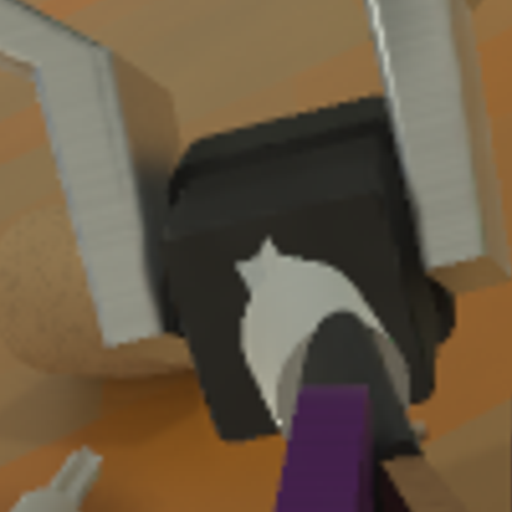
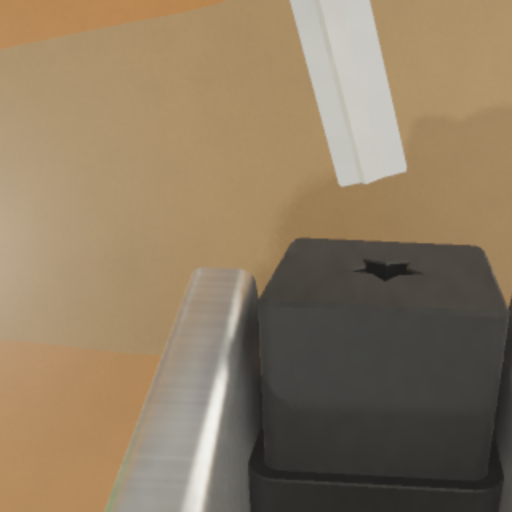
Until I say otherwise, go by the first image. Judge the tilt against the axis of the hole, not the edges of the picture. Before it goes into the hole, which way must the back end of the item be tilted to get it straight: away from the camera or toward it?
The back end must be tilted 7° away from the camera.

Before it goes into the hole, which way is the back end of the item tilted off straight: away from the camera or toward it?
The back end is tilted 7° toward the camera.

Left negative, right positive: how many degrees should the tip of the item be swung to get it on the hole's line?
15°

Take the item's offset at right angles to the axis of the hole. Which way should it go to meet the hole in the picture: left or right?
Right

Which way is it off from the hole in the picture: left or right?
Left

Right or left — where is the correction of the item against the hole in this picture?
Right

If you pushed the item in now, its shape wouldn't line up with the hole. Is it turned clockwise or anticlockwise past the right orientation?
It's turned clockwise past it.

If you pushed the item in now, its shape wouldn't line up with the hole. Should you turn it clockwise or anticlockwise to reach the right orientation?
Turn it anticlockwise.

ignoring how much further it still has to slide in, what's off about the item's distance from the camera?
it's too close

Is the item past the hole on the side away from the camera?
No
